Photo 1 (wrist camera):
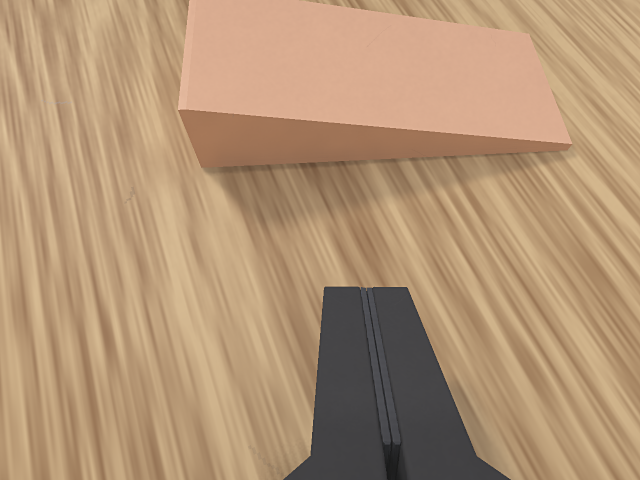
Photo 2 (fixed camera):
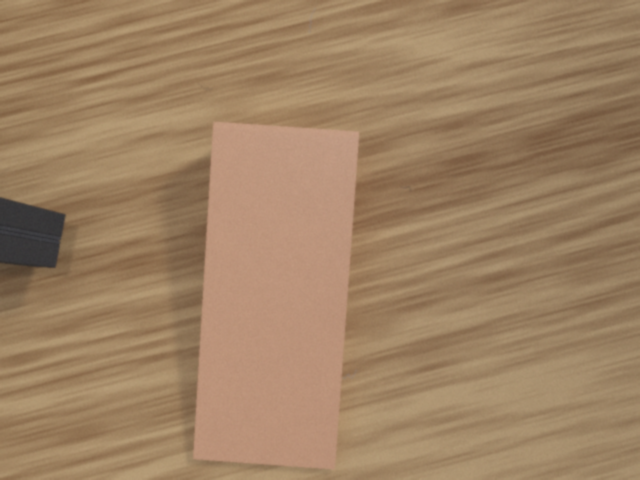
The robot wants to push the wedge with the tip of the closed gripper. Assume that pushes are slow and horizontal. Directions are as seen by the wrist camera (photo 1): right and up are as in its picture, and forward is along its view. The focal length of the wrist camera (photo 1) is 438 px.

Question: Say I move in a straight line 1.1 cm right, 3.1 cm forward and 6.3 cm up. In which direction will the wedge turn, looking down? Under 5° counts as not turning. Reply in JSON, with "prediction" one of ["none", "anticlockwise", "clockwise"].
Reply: {"prediction": "anticlockwise"}

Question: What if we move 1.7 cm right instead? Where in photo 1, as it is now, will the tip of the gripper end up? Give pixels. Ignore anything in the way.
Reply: (437, 327)

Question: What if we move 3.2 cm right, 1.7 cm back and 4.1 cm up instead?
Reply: (546, 124)

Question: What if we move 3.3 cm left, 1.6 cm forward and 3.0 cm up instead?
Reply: (230, 198)
